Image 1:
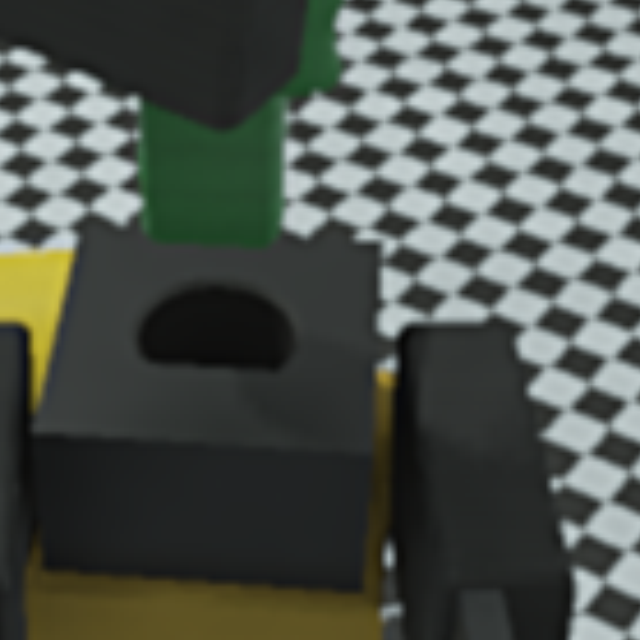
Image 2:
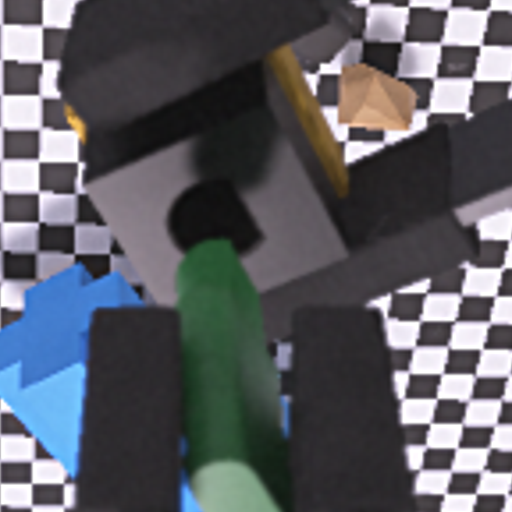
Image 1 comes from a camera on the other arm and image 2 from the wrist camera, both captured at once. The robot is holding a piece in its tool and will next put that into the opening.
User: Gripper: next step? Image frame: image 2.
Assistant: It's lined up and straight, so push it straight in.
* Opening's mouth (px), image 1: [216, 331]
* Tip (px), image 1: [212, 221]
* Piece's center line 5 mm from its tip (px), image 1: [212, 160]
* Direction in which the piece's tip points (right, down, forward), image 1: [0.02, 0.75, 0.66]
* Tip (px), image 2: [220, 273]
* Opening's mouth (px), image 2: [218, 221]
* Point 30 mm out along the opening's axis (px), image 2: [235, 394]
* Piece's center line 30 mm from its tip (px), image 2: [239, 461]
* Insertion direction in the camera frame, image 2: [-0.03, -0.63, 0.78]
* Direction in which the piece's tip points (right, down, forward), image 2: [-0.03, -0.63, 0.78]
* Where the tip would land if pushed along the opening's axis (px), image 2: [215, 225]
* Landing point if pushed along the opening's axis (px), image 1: [212, 326]
